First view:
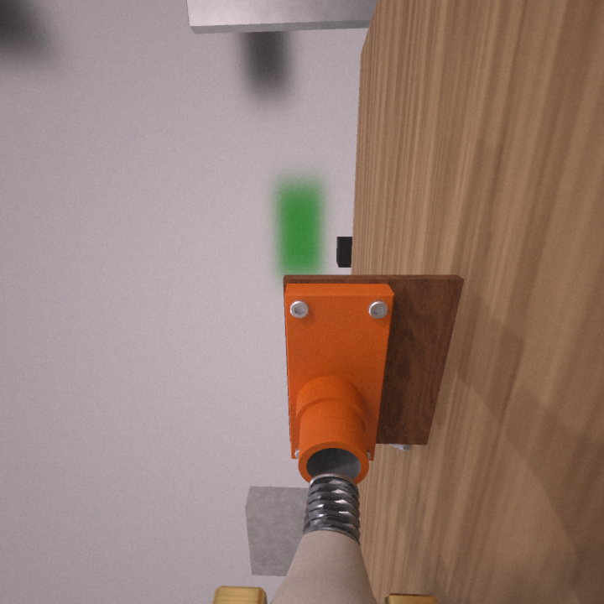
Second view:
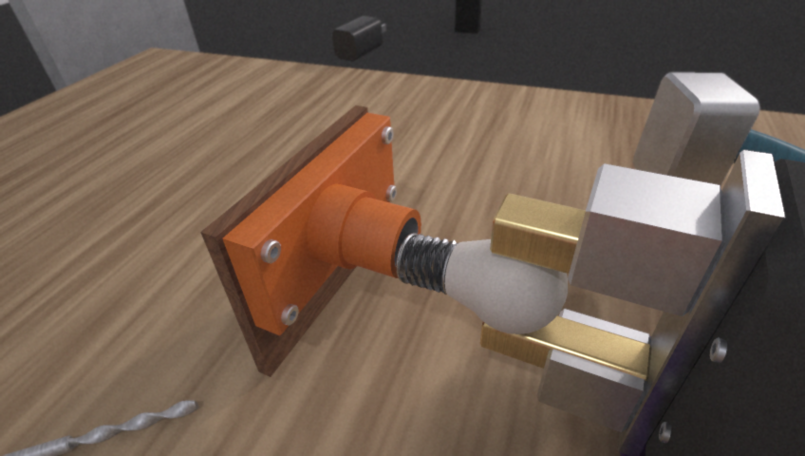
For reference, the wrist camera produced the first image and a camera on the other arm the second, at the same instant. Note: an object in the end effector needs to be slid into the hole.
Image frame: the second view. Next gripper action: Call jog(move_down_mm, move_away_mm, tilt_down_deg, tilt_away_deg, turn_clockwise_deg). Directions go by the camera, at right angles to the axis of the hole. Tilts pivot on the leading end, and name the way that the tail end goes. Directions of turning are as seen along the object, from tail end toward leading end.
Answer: jog(-4.1, 3.9, 3, 6, 0)
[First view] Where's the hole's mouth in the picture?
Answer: x=333, y=467
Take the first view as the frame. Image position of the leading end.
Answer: x=333, y=487
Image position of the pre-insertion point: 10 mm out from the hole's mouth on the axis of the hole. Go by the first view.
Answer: x=335, y=497
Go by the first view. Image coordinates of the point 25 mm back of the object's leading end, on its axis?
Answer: x=328, y=584
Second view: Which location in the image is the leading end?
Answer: x=408, y=257
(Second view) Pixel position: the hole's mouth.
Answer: x=406, y=244
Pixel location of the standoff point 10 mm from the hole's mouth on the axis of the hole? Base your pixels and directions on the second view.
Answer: x=434, y=252
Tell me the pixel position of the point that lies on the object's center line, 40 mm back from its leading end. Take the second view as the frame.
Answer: x=531, y=287
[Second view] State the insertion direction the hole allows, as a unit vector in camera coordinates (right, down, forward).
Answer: [-0.90, -0.25, 0.35]
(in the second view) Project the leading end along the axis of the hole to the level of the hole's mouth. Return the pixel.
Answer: x=399, y=254
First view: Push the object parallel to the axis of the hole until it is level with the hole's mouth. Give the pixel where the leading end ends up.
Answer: x=333, y=478
